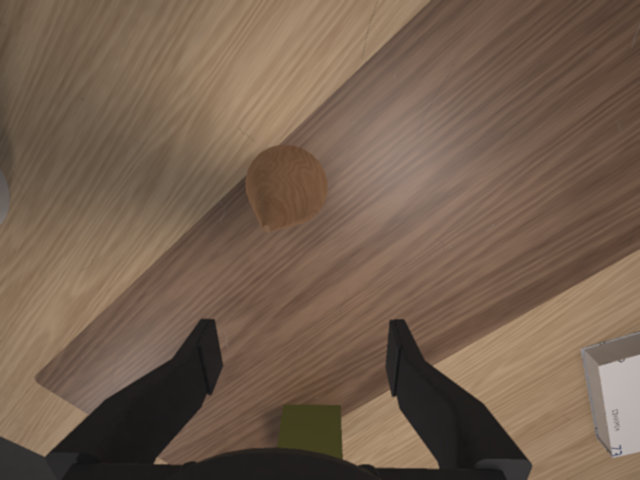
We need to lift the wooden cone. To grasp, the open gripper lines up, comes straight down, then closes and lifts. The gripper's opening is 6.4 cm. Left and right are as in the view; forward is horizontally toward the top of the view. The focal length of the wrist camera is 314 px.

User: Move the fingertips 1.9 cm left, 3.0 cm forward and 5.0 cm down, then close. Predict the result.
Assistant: It's held firmly, and lifts cleanly.

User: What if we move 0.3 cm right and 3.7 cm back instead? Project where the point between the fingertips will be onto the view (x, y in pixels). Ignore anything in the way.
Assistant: [311, 410]

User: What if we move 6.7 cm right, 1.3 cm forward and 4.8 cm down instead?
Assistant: [443, 257]

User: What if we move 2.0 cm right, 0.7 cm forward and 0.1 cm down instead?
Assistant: [355, 327]

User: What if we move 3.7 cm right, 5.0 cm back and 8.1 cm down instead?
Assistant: [367, 317]

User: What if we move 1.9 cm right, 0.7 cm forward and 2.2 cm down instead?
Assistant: [348, 296]

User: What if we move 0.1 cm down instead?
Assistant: [302, 341]

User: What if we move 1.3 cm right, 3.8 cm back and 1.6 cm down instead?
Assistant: [334, 383]

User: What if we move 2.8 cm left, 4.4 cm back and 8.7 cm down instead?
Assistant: [272, 303]
